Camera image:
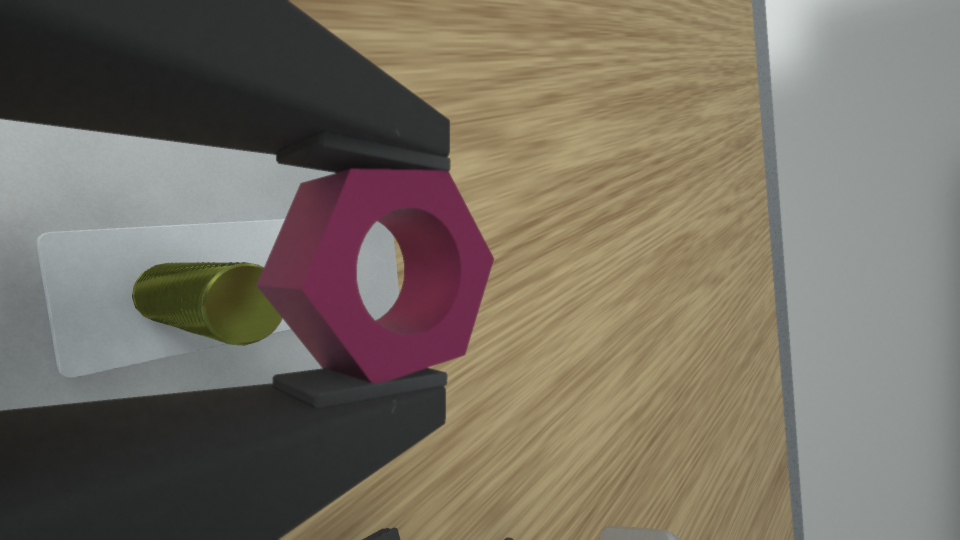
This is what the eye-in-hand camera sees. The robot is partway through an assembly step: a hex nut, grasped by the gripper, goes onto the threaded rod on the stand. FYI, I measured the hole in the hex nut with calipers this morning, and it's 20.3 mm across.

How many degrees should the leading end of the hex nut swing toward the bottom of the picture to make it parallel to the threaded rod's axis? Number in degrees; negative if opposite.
0
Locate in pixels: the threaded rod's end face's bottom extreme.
(243, 342)
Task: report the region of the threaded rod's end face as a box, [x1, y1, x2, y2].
[205, 265, 285, 342]
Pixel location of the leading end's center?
(358, 270)
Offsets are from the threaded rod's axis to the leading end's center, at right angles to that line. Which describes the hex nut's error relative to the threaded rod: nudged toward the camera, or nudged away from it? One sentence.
It's nudged away from the camera.
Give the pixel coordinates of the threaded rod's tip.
(247, 304)
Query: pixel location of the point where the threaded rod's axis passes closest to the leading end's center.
(338, 316)
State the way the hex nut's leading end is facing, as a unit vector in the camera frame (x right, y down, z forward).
[-0.69, -0.01, 0.72]
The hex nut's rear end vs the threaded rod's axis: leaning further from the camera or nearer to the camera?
nearer
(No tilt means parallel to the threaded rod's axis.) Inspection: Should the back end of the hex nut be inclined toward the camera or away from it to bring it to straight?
The back end should be inclined 2° away from the camera.
